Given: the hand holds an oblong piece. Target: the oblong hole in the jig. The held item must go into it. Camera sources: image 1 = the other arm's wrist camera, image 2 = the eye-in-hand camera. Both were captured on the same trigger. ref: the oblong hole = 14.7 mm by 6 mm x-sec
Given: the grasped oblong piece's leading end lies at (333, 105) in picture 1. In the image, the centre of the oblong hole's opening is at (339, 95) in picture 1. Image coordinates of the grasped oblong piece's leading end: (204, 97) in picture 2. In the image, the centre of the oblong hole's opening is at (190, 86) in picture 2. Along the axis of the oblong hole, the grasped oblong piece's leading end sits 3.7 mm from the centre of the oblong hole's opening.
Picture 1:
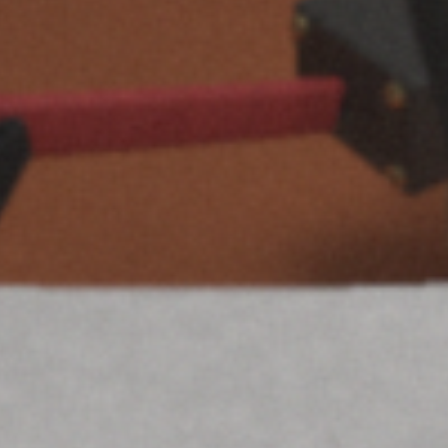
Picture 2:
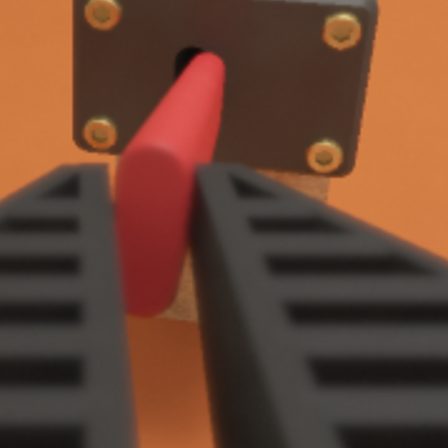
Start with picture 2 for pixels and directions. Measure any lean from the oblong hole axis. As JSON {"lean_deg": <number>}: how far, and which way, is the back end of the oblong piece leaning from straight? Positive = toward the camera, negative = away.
{"lean_deg": 20}
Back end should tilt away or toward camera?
away
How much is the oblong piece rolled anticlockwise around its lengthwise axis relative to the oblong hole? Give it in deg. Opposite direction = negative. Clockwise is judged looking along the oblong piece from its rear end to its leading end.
0
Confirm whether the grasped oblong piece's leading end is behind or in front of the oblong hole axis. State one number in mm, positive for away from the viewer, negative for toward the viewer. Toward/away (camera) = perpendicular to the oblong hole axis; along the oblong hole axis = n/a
-0.5
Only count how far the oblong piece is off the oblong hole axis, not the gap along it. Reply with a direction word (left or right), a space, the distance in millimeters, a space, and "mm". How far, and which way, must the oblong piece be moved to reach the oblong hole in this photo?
left 2.6 mm
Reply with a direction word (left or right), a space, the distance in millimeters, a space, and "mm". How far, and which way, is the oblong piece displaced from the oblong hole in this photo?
right 2.6 mm
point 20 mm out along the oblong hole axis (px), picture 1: (269, 125)
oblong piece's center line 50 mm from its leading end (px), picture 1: (153, 118)
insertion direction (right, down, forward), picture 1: [0.87, -0.28, 0.41]
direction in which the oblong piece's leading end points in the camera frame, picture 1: [0.84, 0.03, 0.55]
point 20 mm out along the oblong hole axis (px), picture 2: (176, 143)
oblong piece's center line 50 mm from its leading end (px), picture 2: (183, 145)
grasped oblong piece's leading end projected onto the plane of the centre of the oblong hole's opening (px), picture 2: (206, 87)
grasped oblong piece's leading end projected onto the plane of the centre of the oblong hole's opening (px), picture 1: (345, 99)
